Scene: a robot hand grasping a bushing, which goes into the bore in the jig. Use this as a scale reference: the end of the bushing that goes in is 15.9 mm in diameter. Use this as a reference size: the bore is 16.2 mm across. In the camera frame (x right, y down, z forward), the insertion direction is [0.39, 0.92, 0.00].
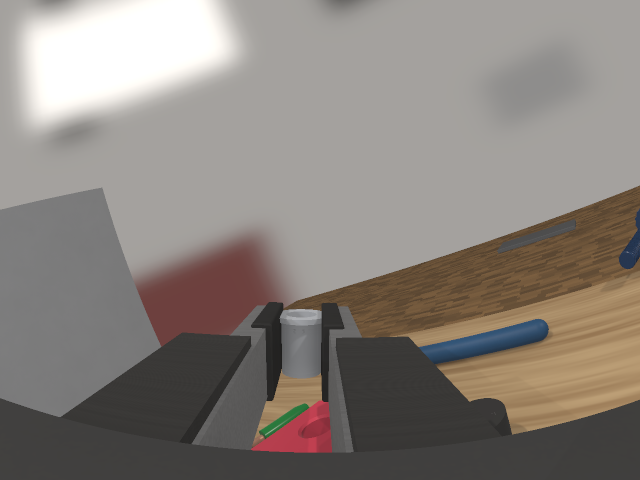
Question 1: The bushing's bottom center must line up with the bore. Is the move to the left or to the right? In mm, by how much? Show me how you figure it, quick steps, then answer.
Bottom at (301, 371), bore at (317, 425)
Gap along the axis ≈ 25.5 mm
Pushed straight in, it lands at (325, 421)
Its miss has a component of 8.9 px to the right
Scale that way ≈ 2.33 px/mm
Offset = 8.9 / 2.33 = 3.8 mm
=> 3.8 mm left
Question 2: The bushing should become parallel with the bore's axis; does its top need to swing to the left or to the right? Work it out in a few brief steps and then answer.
Bottom at (301, 371)
20 mm back along its center line: (301, 324)
If it were straight, that would be at (281, 328)
The difference has a component of 19.2 px to the right
At about 2.49 px/mm, that's 19.2 / 2.49 = 7.7 mm
Its top leans asin(7.7 / 20) = 23° that way, so its bottom points to the left
=> left
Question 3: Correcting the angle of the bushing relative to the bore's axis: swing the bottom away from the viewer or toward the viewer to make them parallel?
toward
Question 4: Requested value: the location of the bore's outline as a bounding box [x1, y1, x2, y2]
[300, 415, 335, 436]
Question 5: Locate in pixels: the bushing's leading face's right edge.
(320, 370)
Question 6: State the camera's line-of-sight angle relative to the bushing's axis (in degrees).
69
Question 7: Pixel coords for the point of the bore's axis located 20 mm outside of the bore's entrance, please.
(298, 387)
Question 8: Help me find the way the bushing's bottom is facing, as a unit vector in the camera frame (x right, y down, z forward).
[-0.01, 1.00, 0.00]
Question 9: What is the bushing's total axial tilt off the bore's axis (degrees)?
23
